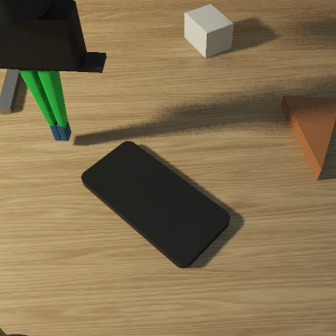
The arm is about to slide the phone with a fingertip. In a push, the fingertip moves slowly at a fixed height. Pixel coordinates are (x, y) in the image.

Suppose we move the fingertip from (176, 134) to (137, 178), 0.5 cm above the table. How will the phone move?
It slides, and turns counterclockwise by about 20° (seen from above).
